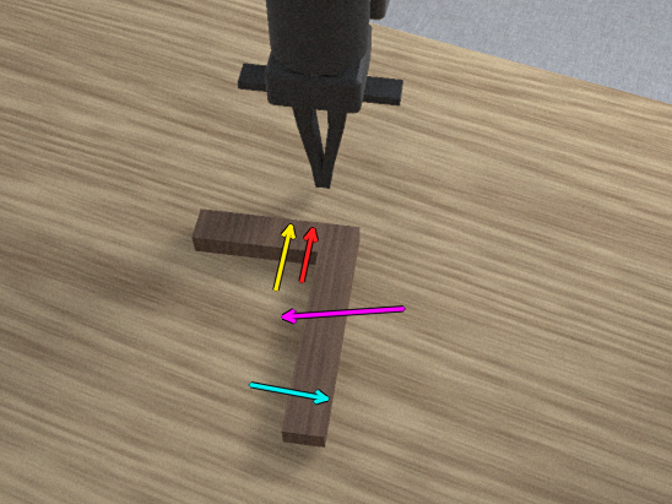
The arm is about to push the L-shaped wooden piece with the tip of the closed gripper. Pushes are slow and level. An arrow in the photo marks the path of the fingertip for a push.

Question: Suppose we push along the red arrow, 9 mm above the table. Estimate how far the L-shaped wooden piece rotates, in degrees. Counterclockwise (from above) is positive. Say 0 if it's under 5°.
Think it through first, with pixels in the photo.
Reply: The push goes from [301, 280] to [312, 229].
In the photo, it goes mostly up.
The center of mass is at [300, 293].
The push's line passes through the center of mass.
Pushing up, through the center of mass, slides it with almost no turn.
Answer: 0
